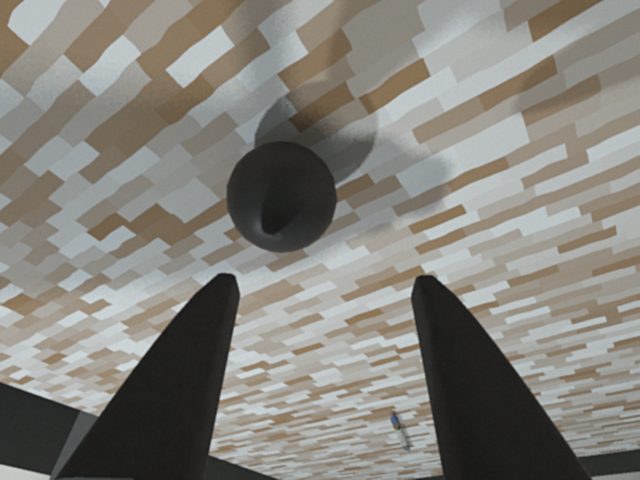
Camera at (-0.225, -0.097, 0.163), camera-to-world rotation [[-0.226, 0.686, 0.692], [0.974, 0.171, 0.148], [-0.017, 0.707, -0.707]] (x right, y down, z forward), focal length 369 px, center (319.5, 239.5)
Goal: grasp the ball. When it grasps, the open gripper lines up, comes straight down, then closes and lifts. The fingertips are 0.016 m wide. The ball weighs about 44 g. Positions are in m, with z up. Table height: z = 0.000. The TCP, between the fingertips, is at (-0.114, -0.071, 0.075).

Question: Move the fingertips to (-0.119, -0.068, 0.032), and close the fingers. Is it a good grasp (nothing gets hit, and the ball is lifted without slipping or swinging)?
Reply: No

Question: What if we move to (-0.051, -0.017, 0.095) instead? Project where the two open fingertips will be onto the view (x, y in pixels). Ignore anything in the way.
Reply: (332, 411) and (472, 413)

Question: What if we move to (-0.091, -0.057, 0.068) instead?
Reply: (268, 308) and (419, 310)

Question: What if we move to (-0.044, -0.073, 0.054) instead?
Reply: (231, 329) and (353, 330)

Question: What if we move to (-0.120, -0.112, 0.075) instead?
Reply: (126, 256) and (314, 258)

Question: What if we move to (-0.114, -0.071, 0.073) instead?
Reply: (238, 282) and (412, 284)

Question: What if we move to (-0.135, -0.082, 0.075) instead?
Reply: (210, 243) and (407, 244)
